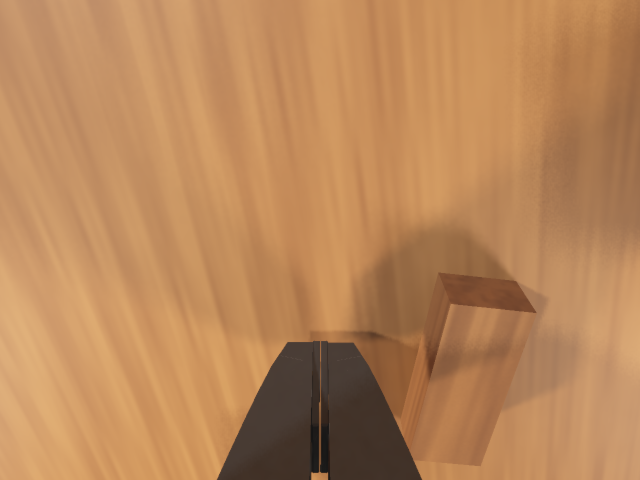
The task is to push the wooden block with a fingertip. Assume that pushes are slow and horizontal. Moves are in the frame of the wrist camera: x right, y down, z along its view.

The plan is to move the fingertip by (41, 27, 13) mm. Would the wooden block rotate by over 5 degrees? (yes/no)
yes
